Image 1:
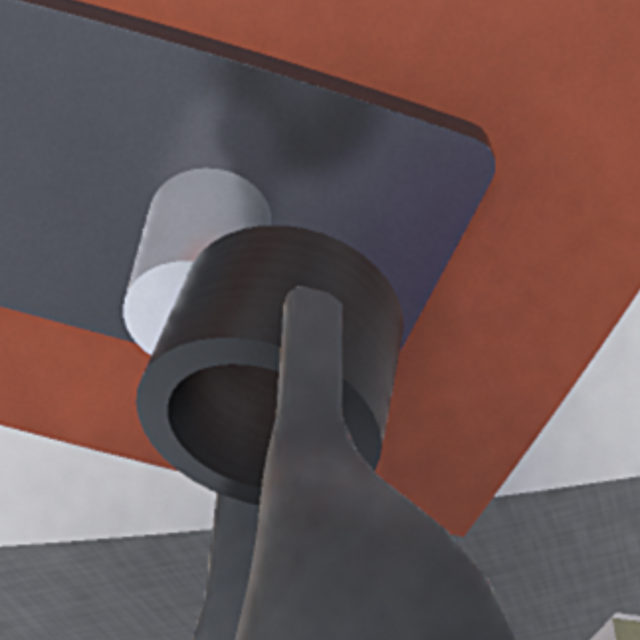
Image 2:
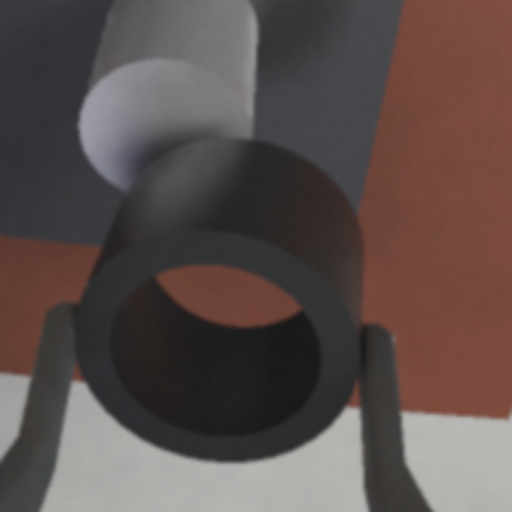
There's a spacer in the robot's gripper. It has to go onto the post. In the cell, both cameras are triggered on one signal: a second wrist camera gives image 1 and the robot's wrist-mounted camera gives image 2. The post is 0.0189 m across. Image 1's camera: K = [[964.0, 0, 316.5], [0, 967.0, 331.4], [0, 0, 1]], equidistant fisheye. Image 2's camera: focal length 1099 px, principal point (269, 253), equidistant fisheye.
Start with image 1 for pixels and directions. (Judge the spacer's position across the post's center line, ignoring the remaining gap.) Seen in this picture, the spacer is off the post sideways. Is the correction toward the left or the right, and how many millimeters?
Toward the left, 12.7 mm
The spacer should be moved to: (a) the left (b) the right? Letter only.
a
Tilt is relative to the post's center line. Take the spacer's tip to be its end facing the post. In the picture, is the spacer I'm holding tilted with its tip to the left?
No
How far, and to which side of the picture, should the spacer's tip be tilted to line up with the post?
9° to the left
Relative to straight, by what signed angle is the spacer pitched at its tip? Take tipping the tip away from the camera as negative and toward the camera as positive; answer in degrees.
+4°
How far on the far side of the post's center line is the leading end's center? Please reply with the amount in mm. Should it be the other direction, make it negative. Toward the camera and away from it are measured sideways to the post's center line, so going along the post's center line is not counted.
-7.0
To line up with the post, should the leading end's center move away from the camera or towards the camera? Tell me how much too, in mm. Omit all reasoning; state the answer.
away, 7.0 mm
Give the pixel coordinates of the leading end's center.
(292, 314)
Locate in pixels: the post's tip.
(193, 317)
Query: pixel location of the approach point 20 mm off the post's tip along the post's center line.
(174, 426)
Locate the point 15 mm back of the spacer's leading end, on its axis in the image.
(265, 401)
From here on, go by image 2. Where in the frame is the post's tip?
(165, 133)
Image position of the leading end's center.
(238, 250)
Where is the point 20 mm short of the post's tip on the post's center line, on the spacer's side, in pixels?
(146, 253)
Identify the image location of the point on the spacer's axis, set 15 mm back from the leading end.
(220, 328)
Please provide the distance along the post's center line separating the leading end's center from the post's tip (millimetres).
5.3 mm
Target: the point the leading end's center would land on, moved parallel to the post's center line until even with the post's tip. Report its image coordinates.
(239, 220)
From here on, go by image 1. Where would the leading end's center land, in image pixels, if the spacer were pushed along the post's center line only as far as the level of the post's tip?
(293, 288)
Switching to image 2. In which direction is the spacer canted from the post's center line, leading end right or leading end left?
right
